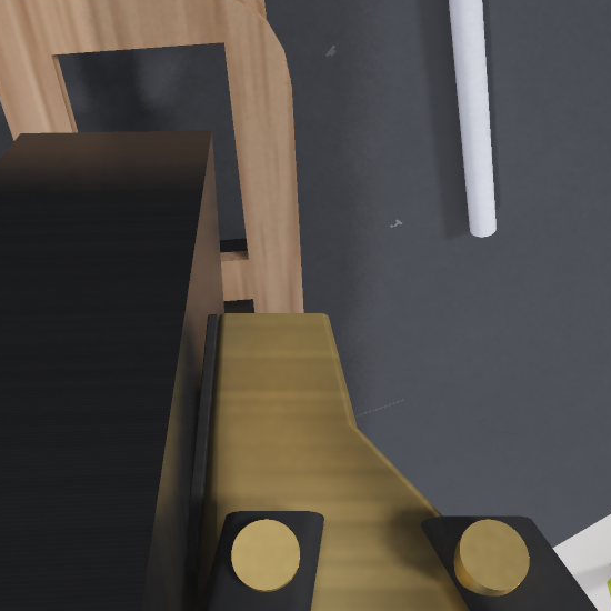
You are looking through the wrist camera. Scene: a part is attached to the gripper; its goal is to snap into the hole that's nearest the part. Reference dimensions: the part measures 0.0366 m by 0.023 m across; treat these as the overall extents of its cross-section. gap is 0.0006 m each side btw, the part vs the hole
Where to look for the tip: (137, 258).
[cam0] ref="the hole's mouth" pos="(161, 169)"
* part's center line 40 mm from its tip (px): (70, 493)
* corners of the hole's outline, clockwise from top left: (51, 54), (224, 42), (248, 259), (110, 270)
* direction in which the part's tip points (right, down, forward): [-0.05, -0.56, 0.83]
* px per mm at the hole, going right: 6.5
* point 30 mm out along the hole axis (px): (140, 285)
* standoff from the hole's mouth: 20.1 mm
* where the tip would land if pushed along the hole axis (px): (151, 185)
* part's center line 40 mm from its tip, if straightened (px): (86, 516)

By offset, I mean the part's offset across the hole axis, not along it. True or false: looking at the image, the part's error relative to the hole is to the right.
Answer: False

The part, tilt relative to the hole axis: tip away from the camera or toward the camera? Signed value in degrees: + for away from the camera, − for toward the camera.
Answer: 4

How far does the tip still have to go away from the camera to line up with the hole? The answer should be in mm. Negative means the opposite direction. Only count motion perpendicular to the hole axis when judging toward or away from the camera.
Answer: -3.3

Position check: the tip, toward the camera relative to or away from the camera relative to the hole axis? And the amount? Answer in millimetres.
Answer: away, 3.3 mm

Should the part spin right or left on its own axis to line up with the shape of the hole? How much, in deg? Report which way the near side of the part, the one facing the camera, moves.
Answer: left, 3 degrees

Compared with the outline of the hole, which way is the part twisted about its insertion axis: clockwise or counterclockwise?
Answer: It's twisted clockwise.
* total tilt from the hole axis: 5 degrees
